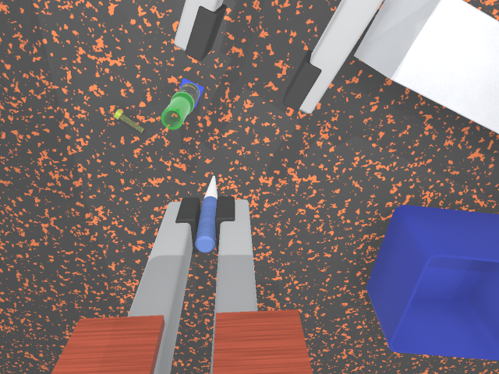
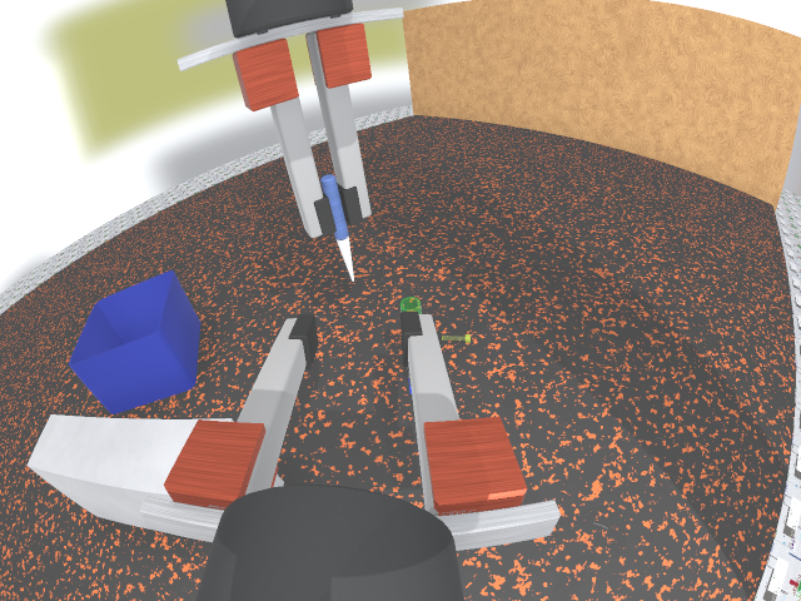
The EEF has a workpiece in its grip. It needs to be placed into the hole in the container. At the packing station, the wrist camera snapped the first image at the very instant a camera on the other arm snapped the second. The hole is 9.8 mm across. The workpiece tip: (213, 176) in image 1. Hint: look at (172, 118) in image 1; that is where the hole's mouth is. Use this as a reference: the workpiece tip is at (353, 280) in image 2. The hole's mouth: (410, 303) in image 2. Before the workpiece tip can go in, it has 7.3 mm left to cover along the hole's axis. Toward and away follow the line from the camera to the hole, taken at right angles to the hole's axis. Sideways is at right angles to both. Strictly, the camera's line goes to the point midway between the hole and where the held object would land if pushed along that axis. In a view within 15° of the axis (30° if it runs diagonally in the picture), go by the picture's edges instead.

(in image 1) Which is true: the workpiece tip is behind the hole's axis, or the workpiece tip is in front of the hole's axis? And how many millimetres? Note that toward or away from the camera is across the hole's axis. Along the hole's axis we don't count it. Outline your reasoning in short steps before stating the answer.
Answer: Image 1: tip at (213, 176), hole at (172, 118)
Image 2: tip at (353, 280), hole at (410, 303)
Let g be the gap along the axis, d the offset away from image 1's camera, and s the offset to the right in image 1
s ≈ 33.6 mm
In image 1 it looks 14.5 mm out along the axis: 0.28 g + 0.92 d - 0.26 s = 14.5
In image 2 it looks 19.6 mm out along the axis: 0.72 g + 0.69 d - 0.05 s = 19.6
Solving: g = 7.6 mm, d = 23.0 mm
So: 23.0 mm behind

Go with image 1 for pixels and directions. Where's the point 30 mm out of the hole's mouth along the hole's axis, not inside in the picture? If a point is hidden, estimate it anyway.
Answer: (162, 132)

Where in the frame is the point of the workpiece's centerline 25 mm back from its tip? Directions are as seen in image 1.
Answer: (211, 194)

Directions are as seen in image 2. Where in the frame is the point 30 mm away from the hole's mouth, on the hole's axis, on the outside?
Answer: (405, 266)

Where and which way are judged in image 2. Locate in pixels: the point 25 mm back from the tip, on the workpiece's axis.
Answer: (345, 249)

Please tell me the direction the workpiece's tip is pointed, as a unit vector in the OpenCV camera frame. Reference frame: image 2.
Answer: [0.11, 0.71, 0.69]

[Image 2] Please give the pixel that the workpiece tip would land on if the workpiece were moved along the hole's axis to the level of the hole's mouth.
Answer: (355, 289)

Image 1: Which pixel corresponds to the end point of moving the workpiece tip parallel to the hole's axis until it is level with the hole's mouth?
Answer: (214, 172)
